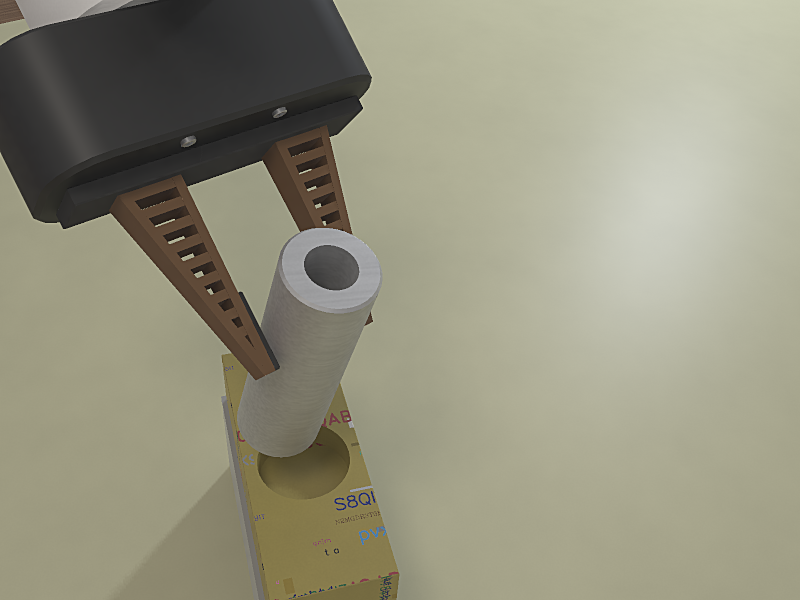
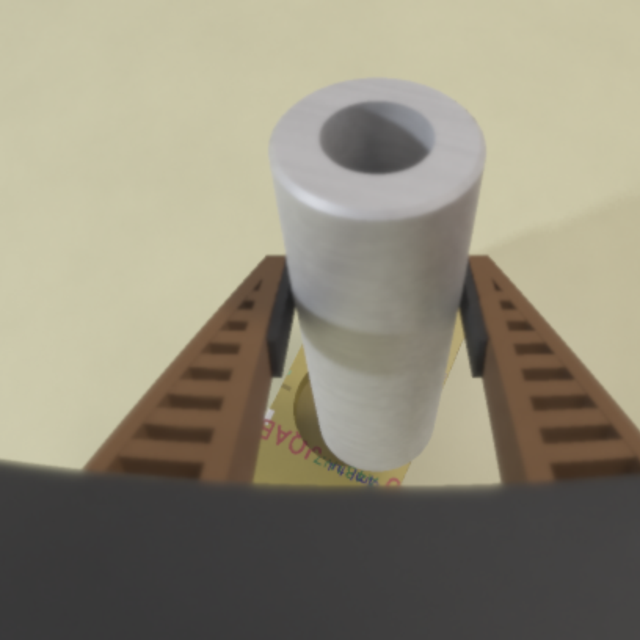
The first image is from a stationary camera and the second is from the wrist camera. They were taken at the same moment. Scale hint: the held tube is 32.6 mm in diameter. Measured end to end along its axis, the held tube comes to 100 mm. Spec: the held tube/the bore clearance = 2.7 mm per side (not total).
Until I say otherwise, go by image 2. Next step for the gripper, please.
Tilt the held tube's rear end 3° to the right and 15° toward the bottom of the picture, pivoting on its bottom. Shift the held tube 6.6 mm to the left and 6.6 mm toward the top of the picture. Then guide it straight in.
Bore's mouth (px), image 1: [303, 459]
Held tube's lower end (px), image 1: [278, 419]
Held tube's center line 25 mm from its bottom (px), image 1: [289, 387]
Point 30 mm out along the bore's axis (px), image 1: [302, 414]
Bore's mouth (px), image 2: [352, 408]
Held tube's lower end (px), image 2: [377, 417]
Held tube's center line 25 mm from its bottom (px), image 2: [377, 375]
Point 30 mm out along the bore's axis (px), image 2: [354, 390]
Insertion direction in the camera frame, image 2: [-0.05, 0.37, 0.93]
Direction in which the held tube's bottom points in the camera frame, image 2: [0.00, 0.60, 0.80]
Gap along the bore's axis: 25.4 mm
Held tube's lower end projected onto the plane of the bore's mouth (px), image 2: [372, 429]
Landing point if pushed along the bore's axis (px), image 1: [281, 457]
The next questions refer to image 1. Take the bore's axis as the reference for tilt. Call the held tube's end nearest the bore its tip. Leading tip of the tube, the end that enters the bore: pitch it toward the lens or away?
Toward the lens
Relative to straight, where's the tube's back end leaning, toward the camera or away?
It's leaning toward the camera.
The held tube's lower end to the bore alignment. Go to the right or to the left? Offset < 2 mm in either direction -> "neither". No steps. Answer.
Right
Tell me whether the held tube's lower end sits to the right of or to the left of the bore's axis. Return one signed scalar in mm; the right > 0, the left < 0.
-9.2
